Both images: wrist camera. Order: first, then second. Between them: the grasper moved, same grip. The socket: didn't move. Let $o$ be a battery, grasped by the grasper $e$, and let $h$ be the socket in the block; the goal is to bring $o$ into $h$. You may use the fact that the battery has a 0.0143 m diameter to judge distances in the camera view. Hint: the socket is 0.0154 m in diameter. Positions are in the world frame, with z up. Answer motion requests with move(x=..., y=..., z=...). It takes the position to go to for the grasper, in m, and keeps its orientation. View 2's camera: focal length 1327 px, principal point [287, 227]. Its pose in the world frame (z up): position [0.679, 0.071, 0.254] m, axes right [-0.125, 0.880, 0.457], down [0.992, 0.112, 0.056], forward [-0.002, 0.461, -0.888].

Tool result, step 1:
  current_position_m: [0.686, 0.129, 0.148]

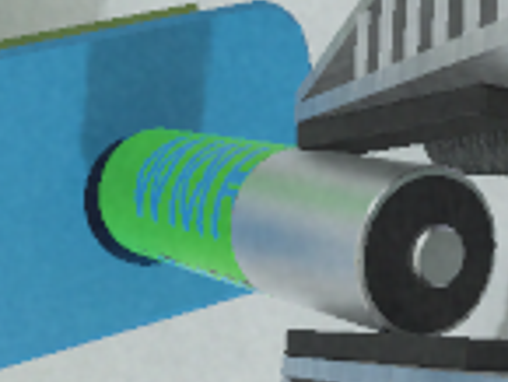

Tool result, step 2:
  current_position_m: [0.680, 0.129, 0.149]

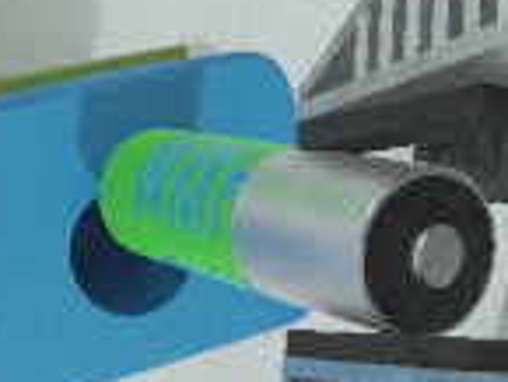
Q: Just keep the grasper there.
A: move(x=0.680, y=0.129, z=0.149)
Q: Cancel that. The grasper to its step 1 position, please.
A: move(x=0.686, y=0.129, z=0.148)
